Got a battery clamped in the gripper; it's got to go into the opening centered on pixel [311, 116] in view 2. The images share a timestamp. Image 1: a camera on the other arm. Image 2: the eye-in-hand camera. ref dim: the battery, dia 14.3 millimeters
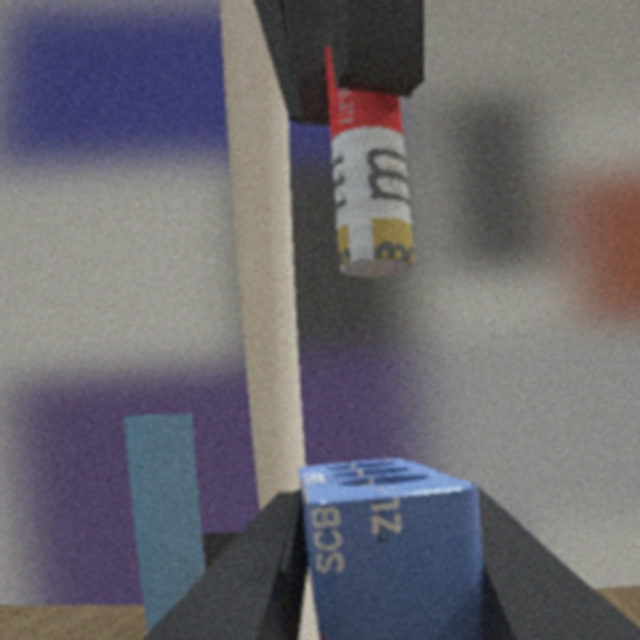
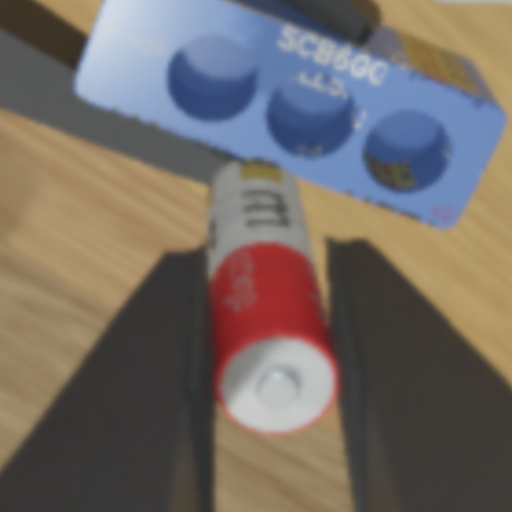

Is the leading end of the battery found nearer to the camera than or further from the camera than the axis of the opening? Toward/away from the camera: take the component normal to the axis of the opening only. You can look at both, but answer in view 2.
Nearer
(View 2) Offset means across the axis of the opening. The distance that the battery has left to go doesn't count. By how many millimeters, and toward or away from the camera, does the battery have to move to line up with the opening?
2.4 mm away from the camera.
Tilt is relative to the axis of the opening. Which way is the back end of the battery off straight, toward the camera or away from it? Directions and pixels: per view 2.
Away from the camera, by 2.0°.
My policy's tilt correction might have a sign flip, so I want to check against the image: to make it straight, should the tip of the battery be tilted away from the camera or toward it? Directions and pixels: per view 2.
The tip should be tilted away from the camera.
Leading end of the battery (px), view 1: (377, 268)
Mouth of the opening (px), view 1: (371, 472)
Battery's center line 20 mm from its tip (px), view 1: (369, 174)
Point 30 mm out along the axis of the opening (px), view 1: (359, 328)
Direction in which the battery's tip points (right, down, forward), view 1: [0.07, 1.00, 0.07]
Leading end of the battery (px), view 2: (253, 200)
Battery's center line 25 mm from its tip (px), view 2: (263, 280)
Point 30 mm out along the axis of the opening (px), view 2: (323, 179)
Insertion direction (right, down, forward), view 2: [-0.04, -0.45, 0.89]
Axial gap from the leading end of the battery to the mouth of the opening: 40.2 mm
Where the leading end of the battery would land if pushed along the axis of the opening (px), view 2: (248, 111)
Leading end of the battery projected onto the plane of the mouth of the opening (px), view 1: (394, 474)
